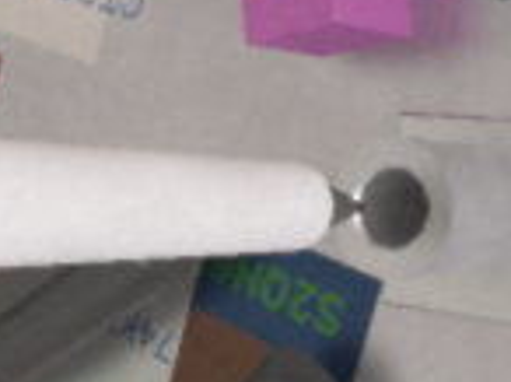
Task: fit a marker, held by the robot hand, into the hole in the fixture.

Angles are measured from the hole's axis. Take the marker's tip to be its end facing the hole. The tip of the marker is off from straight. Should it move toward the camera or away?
toward

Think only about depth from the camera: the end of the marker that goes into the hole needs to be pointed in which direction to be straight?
Toward the camera

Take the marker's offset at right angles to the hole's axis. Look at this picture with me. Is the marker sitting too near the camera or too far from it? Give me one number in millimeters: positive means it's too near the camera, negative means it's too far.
-4.3 mm

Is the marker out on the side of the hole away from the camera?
Yes
